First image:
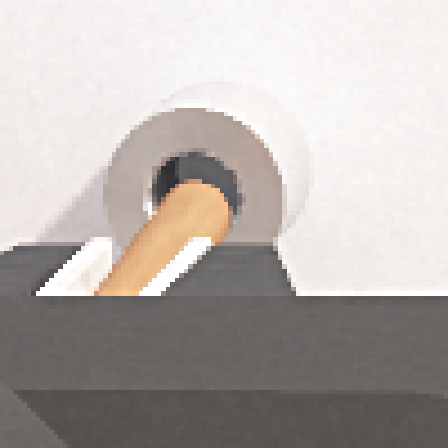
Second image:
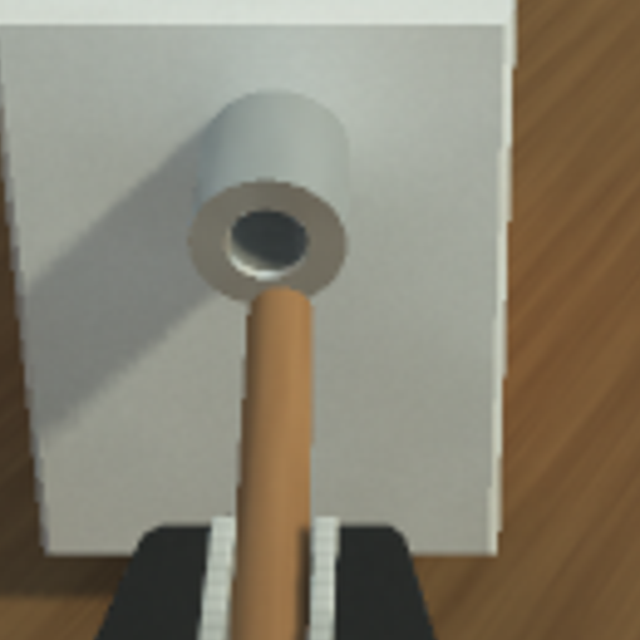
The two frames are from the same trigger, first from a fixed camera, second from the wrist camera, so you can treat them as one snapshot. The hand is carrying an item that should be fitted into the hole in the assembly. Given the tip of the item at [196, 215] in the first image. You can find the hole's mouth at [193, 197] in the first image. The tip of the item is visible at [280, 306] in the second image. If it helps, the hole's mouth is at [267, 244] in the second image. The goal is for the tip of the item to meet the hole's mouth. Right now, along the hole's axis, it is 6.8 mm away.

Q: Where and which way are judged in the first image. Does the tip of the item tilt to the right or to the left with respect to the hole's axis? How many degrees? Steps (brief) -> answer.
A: Tip at [196, 215]
20 mm back along its center line: [151, 279]
If it were straight, that would be at [140, 273]
The difference has a component of 10.4 px to the right
At about 15.25 px/mm, that's 10.4 / 15.25 = 0.7 mm
Its rear end leans asin(0.7 / 20) = 2° that way, so its tip points to the left
Answer: left, 2 degrees

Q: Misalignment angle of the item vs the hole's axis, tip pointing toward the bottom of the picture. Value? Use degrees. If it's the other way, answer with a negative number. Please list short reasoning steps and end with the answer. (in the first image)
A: Tip at [196, 215]
20 mm back along its center line: [151, 279]
If it were straight, that would be at [140, 273]
The difference has a component of 5.3 px toward the bottom of the picture
At about 15.12 px/mm, that's 5.3 / 15.12 = 0.4 mm
Its rear end leans asin(0.4 / 20) = 1° that way, so its tip points toward the top of the picture
Answer: -1

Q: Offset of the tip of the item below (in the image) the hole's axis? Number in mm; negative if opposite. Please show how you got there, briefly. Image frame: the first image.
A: Tip at [196, 215], hole at [193, 197]
Gap along the axis ≈ 6.8 mm
Pushed straight in, it lands at [214, 196]
Its miss has a component of 2.1 px toward the top of the picture
Scale that way ≈ 14.32 px/mm
Offset = 2.1 / 14.32 = 0.1 mm
Answer: -0.1
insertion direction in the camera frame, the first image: [0.27, -0.22, 0.94]
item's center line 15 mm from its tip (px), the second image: [274, 470]
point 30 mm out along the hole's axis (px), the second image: [236, 574]
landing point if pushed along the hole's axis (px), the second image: [285, 243]

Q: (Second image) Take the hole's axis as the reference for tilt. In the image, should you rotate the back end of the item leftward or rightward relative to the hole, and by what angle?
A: Leftward, 2°

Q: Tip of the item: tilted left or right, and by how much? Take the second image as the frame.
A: Left by 2°

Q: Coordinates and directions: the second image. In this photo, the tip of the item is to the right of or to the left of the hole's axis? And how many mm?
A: right, 1.4 mm

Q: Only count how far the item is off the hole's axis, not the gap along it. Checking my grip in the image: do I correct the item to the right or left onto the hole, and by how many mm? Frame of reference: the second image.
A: Left, 1.4 mm
